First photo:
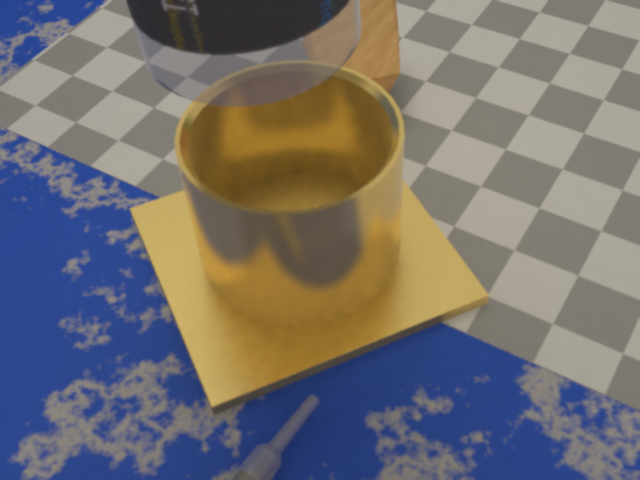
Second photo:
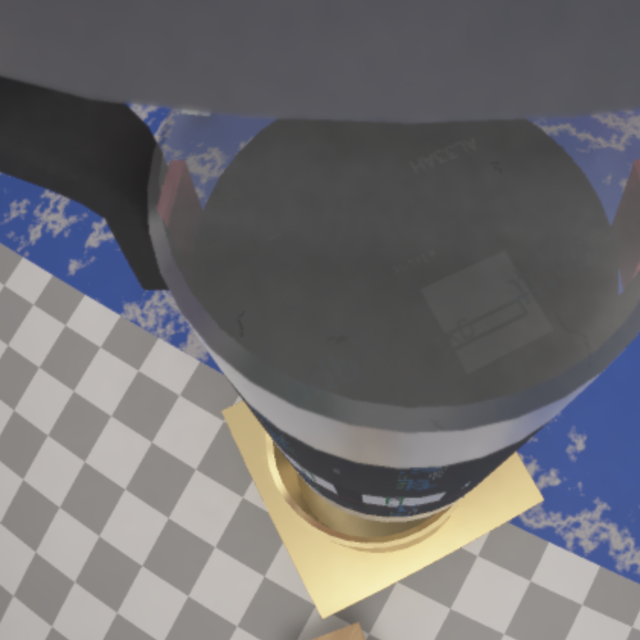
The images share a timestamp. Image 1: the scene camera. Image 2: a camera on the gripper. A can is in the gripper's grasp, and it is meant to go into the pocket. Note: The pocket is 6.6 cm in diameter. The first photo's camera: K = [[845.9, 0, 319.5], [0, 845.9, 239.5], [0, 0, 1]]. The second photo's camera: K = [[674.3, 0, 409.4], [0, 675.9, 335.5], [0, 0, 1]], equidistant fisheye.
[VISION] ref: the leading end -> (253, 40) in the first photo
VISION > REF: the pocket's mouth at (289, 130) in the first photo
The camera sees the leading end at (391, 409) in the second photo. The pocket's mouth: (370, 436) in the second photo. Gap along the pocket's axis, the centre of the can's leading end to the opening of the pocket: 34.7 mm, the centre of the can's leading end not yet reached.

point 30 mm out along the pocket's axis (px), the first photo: (281, 53)
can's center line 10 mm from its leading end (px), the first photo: (247, 10)
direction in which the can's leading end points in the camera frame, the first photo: [0.10, 0.66, 0.75]
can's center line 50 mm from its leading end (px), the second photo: (397, 352)
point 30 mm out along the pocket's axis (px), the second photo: (364, 415)
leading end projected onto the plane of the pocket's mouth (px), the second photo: (394, 434)
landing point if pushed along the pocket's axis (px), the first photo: (264, 131)
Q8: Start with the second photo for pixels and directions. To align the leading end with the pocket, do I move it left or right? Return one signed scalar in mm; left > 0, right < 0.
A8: 7.9
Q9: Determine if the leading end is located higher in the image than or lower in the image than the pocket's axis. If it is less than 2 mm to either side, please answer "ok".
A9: ok
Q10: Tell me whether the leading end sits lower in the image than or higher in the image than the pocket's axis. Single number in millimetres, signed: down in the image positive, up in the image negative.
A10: -0.5
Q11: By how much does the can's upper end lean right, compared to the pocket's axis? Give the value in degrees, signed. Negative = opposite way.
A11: 3
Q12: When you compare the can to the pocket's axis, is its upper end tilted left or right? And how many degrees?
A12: right, 3 degrees
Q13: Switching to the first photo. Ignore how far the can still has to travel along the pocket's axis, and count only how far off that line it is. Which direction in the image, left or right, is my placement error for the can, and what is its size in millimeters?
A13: Left, 7.8 mm
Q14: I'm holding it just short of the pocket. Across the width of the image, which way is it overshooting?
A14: To the left.
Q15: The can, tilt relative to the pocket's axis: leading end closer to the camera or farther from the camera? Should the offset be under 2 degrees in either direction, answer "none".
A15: none
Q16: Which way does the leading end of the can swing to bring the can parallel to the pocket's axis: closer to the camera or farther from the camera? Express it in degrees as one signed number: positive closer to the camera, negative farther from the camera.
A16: -1
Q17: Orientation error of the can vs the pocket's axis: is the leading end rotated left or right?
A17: right
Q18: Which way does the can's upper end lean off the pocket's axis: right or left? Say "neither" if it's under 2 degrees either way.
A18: left
